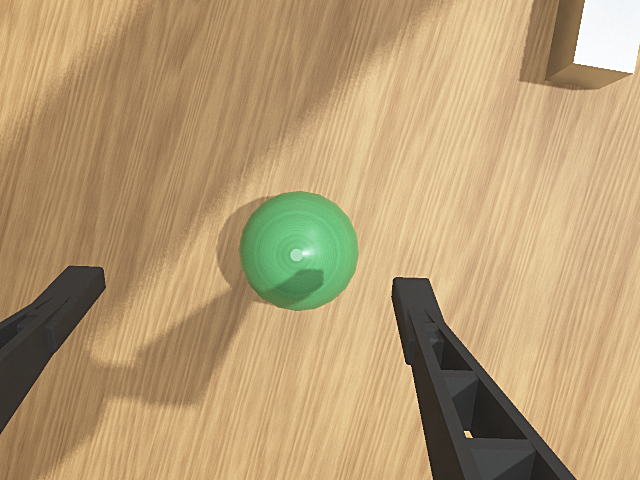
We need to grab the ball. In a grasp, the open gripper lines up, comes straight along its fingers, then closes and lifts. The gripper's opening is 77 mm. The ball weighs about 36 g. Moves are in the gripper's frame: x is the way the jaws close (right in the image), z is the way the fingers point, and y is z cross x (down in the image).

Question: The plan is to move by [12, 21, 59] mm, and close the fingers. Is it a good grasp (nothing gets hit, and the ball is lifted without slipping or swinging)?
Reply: No

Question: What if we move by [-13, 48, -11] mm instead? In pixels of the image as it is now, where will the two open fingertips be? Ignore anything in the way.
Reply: [63, 447] and [335, 456]

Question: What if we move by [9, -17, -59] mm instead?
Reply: [19, 344] and [492, 360]

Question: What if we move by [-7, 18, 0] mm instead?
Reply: [86, 335] and [360, 345]

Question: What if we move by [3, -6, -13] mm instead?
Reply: [93, 278] and [409, 289]
